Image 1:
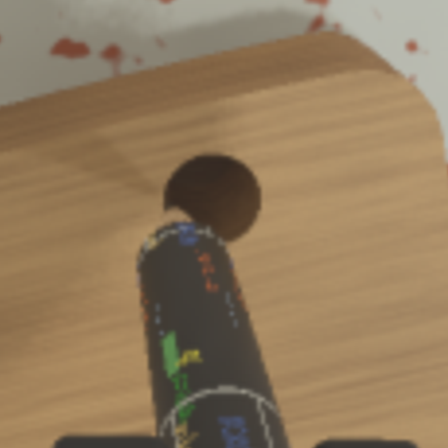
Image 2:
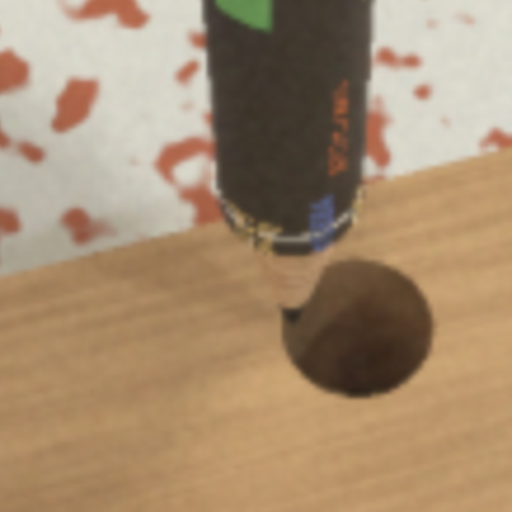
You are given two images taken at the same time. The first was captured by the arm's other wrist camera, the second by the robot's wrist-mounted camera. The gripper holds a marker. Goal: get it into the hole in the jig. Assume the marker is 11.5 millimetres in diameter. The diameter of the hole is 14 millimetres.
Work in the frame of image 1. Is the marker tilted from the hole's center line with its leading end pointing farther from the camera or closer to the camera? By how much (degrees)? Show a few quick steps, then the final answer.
If it were straight, the marker would be seen about 19° from end-on
It's seen about 19° from end-on
Its back end leans 19 - 19 = 0°
Answer: 0 degrees
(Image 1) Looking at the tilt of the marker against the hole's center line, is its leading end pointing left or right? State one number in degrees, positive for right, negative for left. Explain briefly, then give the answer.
Leading end at (171, 207)
50 mm back along its center line: (205, 364)
If it were straight, that would be at (205, 364)
The difference has a component of 0.0 px right
At about 9.9 px/mm, that's 0.0 / 9.9 = 0.0 mm
Its back end leans asin(0.0 / 50) = 0° that way
Answer: 0
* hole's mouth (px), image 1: (212, 200)
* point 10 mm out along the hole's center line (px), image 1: (219, 224)
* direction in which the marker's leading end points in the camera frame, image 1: [-0.06, -0.53, 0.85]
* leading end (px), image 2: (292, 319)
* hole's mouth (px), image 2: (357, 327)
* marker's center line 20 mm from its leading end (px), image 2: (290, 207)
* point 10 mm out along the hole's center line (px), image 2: (360, 276)
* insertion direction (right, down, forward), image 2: [0.01, 0.39, 0.92]
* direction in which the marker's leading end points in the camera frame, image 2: [0.01, 0.39, 0.92]
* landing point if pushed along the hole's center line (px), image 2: (292, 331)
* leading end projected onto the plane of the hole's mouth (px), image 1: (169, 201)
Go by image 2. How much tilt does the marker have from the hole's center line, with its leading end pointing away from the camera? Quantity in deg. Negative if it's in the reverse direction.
0
